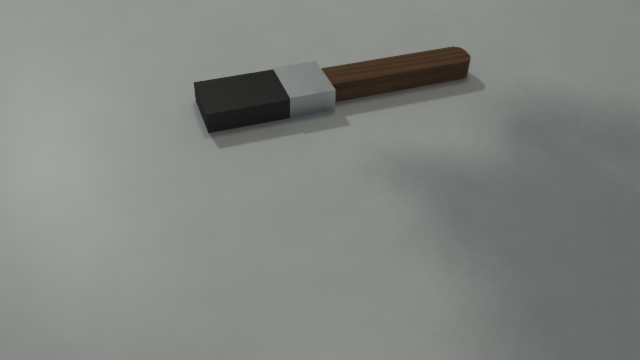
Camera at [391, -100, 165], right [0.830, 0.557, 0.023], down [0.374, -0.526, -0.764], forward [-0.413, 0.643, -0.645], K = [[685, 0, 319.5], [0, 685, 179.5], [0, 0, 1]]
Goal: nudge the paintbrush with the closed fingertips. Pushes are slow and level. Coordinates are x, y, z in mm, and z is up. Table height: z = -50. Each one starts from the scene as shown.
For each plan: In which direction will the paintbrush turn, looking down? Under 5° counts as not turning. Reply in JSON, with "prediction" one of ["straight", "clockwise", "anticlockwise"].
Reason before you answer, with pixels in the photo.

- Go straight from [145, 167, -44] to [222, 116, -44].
Center of mass: [325, 85]
Path: [218, 56] to [269, 144]
Looking along the push, its line passes 48 mm right of the center of mass.
Pushing on the right turns it counterclockwise.
Answer: {"prediction": "anticlockwise"}

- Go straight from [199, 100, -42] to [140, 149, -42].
Center of mass: [325, 85]
Path: [212, 142] to [189, 64]
Looking along the push, its line passes 70 mm left of the center of mass.
Pushing on the left turns it clockwise.
Answer: {"prediction": "clockwise"}

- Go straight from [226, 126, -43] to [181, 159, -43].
Center of mass: [325, 85]
Path: [287, 136] to [257, 79]
Looking along the push, its line passes 35 mm left of the center of mass.
Pushing on the left turns it clockwise.
Answer: {"prediction": "clockwise"}

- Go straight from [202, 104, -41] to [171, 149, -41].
Center of mass: [325, 85]
Path: [222, 139] to [231, 80]
Looking along the push, its line passes 53 mm left of the center of mass.
Pushing on the left turns it clockwise.
Answer: {"prediction": "clockwise"}
